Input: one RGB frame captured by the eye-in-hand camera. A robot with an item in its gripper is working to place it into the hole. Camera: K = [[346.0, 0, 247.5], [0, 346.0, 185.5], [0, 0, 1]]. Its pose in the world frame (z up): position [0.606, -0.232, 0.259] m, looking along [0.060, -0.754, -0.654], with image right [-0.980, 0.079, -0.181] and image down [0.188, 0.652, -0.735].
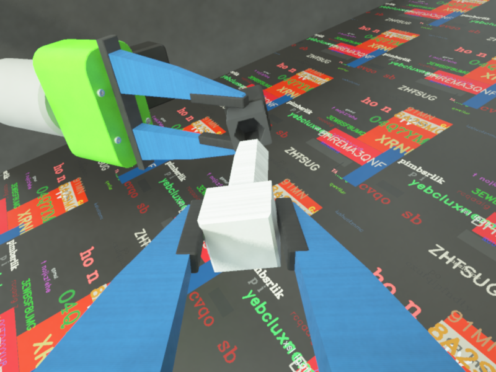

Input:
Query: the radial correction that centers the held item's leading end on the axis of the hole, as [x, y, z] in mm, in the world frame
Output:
[0.1, 0.0, 0.0]

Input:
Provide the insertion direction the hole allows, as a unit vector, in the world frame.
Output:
[-0.02, -0.98, -0.18]

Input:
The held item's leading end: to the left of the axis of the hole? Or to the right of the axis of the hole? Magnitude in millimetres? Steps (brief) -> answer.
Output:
Tip at (251, 153), hole at (249, 132)
Gap along the axis ≈ 25.7 mm
Pushed straight in, it lands at (249, 132)
Its miss has a component of 0.1 px to the right
Scale that way ≈ 1.85 px/mm
Offset = 0.1 / 1.85 = 0.1 mm
Final answer: Right, 0.1 mm

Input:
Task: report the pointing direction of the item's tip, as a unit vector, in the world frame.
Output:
[-0.11, -0.98, -0.16]

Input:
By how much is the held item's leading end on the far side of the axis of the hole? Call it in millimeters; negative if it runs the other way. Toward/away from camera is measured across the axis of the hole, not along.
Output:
0.0

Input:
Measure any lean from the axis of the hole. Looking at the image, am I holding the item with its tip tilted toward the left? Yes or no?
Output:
No

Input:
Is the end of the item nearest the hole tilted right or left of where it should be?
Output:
right

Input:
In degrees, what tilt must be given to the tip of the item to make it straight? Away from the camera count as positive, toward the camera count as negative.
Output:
+2°

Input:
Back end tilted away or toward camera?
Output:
away

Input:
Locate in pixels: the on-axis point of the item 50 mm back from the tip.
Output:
(243, 218)

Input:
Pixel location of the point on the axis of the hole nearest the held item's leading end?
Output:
(251, 153)

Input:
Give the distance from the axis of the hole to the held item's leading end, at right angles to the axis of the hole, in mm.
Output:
0.1 mm
